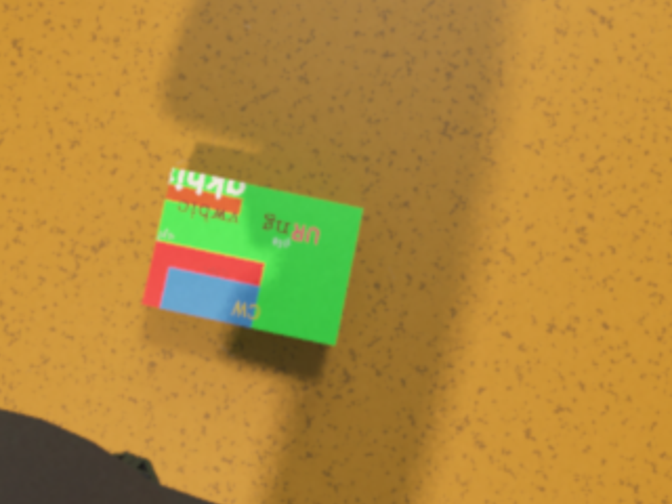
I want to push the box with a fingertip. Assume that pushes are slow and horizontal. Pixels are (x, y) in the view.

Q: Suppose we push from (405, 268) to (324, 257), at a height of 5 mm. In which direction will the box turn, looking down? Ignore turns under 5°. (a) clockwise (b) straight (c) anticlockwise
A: b
